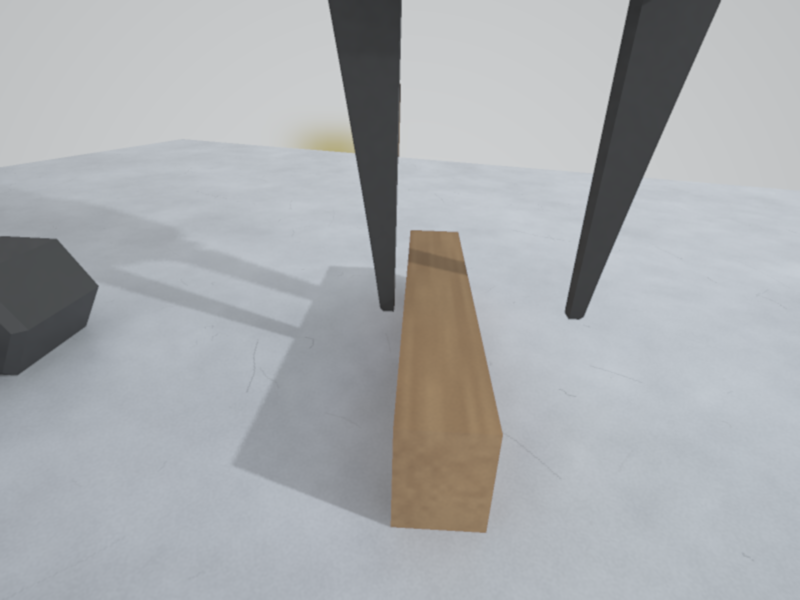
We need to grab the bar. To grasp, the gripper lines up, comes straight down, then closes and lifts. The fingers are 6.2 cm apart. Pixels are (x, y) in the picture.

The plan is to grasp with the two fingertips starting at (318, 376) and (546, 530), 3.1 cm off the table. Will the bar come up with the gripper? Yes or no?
No
